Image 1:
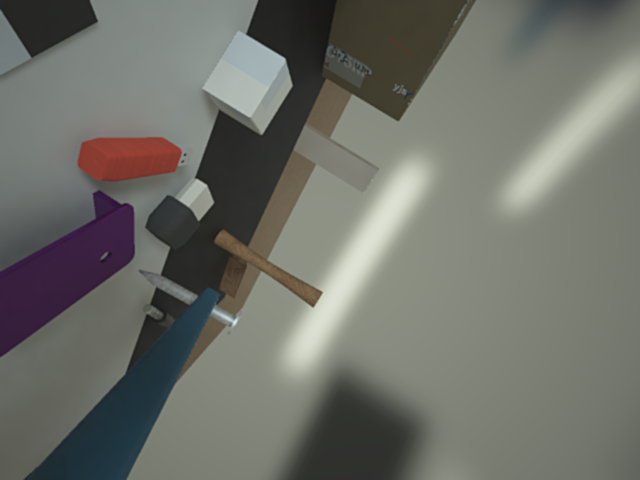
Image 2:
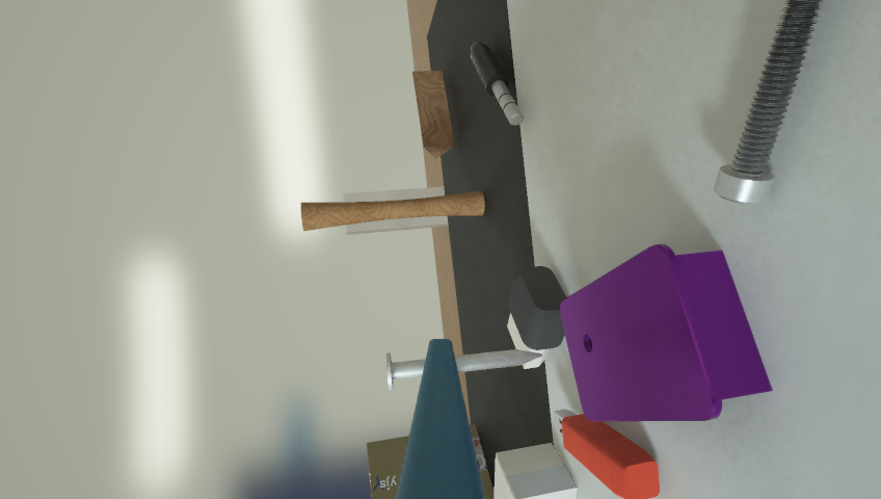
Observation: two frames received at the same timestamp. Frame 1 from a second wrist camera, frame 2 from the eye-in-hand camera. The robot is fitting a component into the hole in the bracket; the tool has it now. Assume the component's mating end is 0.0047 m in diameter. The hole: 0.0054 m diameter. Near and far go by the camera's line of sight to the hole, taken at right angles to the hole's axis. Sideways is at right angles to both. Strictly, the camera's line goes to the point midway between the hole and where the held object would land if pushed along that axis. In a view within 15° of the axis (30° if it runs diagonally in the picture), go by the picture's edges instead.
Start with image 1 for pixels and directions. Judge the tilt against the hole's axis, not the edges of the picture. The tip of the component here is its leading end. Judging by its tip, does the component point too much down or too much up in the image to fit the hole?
down
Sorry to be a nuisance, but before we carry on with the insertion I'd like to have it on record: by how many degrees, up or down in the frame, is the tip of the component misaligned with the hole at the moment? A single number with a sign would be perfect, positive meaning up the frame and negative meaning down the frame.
-4°
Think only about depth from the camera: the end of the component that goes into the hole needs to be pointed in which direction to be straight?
Away from the camera
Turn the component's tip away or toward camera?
away
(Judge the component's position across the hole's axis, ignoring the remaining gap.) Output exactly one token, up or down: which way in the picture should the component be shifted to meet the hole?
down
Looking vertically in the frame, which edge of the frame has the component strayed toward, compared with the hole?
The top edge
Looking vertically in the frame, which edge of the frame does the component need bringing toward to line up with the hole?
The bottom edge
